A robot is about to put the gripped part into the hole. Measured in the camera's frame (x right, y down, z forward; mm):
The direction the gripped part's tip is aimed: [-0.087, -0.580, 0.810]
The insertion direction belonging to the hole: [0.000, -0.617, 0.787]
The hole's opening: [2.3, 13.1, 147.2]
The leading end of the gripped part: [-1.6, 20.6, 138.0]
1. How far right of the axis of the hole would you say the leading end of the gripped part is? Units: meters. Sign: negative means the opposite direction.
-0.0039
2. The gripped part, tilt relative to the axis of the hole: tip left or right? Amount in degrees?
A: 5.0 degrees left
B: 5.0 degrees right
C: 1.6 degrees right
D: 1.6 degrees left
A
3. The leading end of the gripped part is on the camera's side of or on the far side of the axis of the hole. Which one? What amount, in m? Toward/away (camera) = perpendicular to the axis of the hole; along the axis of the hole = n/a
0.0002 m to the far side
